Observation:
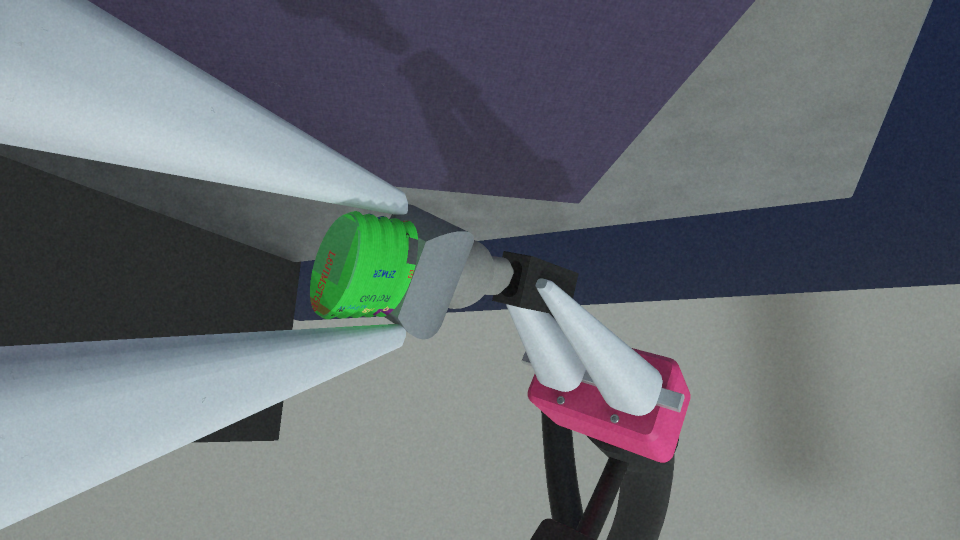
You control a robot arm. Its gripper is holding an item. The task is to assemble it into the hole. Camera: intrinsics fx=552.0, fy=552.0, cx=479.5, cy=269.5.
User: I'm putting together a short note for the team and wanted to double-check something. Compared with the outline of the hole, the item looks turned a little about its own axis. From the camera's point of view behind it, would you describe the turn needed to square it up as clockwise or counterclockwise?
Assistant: Counterclockwise
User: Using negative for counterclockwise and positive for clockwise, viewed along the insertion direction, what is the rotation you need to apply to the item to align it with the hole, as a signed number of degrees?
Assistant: -13.5°
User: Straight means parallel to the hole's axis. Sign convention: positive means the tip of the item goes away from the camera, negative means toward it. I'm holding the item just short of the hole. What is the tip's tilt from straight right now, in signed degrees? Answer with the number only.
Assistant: 2.4
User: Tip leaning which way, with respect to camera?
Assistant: Away from the camera.
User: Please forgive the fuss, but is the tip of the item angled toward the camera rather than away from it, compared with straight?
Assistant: No
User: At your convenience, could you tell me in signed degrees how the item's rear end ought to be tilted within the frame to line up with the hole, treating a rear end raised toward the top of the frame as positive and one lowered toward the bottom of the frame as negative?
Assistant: +5.8°
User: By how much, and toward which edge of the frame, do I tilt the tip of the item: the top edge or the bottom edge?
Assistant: 5.8° toward the bottom edge
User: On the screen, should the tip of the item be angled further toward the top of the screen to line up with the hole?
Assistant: No
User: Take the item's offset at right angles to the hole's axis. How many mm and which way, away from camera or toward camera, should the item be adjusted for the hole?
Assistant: 2.4 mm away from the camera.
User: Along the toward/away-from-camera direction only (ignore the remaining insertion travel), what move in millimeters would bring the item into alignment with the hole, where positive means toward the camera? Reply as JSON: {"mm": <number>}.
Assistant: {"mm": -2.4}
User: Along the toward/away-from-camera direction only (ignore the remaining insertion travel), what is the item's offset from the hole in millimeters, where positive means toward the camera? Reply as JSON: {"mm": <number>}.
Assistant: {"mm": 2.4}
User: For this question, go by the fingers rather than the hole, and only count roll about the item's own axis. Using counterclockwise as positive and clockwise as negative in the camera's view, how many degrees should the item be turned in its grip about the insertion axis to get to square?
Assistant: +24.5°
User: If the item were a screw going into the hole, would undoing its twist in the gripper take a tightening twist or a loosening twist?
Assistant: It would take a loosening twist of 24.5 degrees.
